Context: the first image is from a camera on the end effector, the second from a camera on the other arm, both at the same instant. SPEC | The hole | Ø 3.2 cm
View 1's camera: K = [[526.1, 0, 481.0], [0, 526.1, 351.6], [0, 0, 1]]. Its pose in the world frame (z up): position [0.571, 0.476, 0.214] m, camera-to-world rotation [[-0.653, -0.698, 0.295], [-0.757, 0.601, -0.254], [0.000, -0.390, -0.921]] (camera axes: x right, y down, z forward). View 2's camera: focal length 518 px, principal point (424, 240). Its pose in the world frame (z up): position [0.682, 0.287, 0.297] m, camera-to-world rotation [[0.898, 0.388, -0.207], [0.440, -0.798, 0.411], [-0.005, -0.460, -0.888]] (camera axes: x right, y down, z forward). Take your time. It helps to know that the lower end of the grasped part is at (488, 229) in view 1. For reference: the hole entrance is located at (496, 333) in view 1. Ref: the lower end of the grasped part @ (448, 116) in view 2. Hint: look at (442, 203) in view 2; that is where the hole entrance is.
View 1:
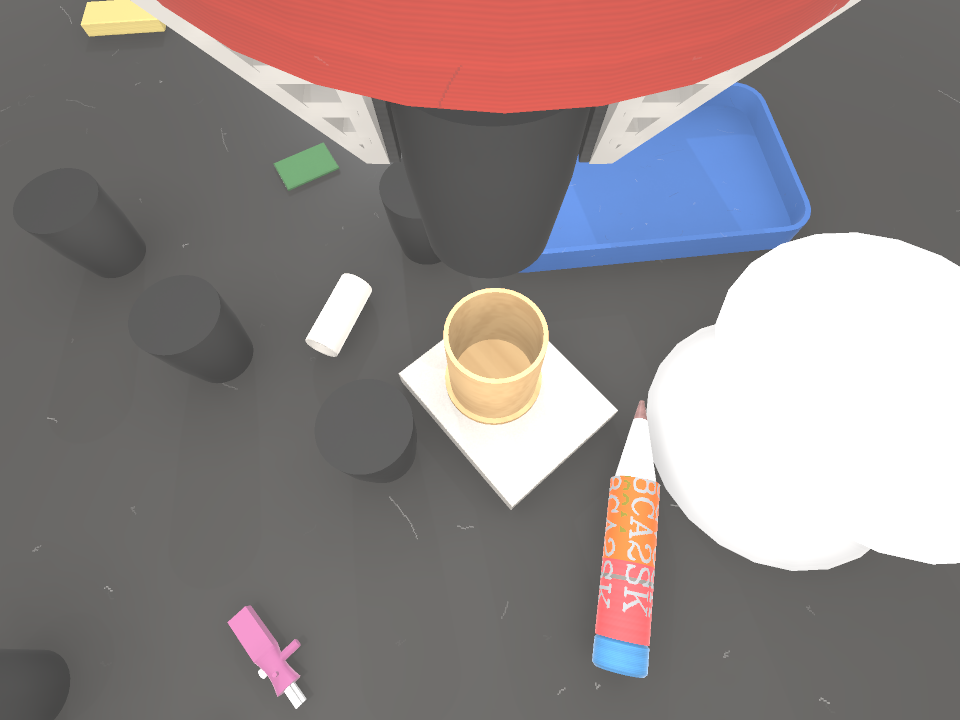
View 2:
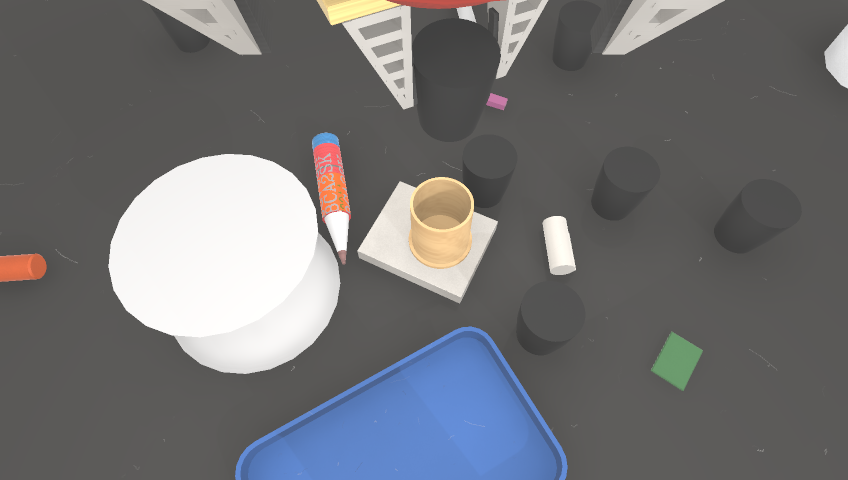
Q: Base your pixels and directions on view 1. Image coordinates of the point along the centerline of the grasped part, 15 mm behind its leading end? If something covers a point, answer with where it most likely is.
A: (489, 176)
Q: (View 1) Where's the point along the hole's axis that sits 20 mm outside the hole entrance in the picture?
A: (497, 305)
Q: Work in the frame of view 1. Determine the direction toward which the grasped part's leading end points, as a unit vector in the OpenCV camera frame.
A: [0.00, 0.47, 0.88]
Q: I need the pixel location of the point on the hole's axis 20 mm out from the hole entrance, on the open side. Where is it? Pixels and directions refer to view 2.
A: (443, 183)
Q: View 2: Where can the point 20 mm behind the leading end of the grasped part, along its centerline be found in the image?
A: (451, 87)
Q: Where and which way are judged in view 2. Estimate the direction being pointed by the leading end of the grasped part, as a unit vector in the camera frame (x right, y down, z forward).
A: [-0.03, 0.39, 0.92]
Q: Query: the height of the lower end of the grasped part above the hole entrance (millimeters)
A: 64.4
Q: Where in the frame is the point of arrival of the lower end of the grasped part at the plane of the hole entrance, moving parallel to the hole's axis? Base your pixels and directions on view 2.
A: (444, 195)
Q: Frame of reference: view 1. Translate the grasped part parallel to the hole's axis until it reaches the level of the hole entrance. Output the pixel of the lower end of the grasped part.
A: (485, 346)
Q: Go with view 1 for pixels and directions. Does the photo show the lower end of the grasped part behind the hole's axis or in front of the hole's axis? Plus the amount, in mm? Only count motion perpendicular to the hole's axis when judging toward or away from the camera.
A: 4.9 mm in front
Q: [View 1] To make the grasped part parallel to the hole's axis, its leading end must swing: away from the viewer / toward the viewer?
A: Away
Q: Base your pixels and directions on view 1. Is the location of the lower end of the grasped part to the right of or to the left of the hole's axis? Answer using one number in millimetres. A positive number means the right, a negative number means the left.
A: -3.2
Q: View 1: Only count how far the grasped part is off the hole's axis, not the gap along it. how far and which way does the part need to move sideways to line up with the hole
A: 3.2 mm right
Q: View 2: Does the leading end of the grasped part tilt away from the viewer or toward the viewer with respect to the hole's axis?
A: Away
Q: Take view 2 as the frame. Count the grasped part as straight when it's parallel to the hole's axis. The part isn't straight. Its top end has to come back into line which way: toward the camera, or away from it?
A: away
